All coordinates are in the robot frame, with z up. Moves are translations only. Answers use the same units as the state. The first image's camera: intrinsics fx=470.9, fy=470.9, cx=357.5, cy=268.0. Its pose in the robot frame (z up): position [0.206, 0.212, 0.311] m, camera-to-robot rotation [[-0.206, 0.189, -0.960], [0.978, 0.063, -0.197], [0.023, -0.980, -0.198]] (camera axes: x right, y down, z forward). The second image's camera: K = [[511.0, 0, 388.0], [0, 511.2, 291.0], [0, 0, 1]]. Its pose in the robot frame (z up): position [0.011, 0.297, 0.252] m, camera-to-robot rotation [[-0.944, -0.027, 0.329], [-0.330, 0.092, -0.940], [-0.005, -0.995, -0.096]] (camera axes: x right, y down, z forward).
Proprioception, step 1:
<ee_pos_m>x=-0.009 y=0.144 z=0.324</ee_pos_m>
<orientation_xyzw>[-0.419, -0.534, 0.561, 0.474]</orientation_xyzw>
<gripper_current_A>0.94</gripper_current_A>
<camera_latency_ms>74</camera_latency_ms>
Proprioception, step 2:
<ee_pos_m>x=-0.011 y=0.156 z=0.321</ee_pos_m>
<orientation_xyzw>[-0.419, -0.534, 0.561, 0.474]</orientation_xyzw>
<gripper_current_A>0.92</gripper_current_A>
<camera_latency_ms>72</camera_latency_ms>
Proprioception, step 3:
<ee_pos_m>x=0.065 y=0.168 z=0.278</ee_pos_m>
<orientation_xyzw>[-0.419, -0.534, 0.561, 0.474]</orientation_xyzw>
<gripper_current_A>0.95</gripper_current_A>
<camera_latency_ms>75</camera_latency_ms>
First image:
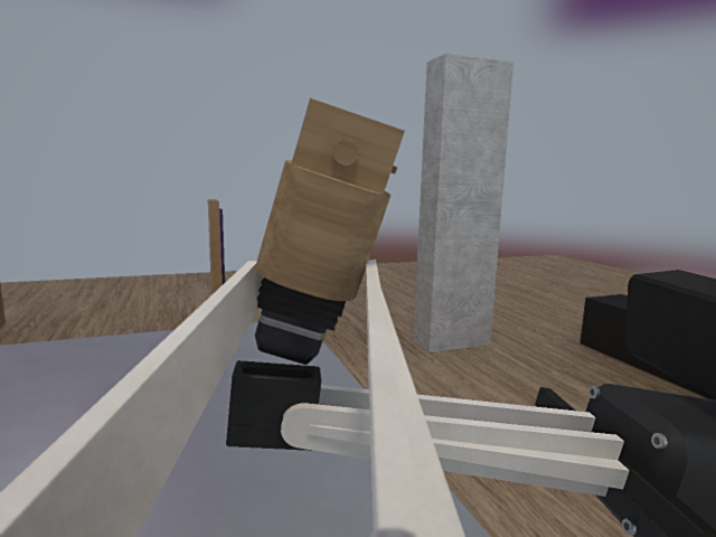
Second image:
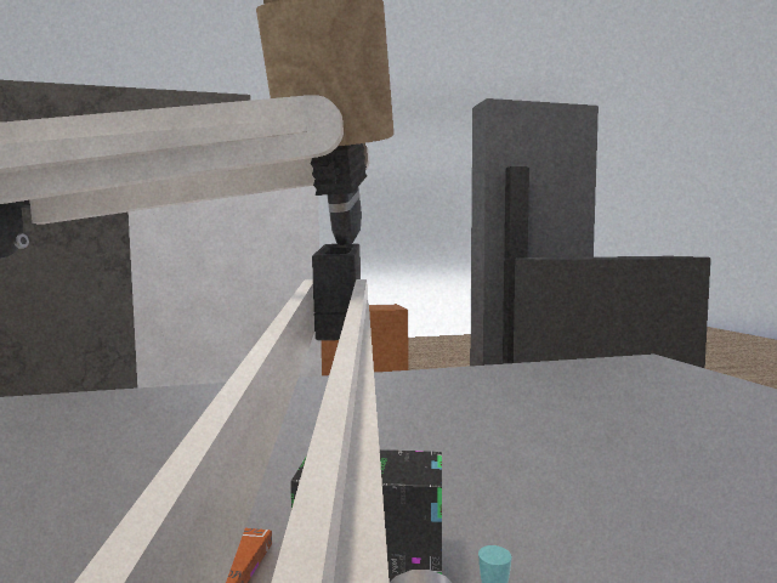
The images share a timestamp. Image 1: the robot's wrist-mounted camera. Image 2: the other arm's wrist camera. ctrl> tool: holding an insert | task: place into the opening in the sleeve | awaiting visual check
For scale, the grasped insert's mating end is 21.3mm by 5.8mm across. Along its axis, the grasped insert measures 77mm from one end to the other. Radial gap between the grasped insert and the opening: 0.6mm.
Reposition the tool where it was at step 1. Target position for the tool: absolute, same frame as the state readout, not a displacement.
x=-0.009 y=0.144 z=0.324
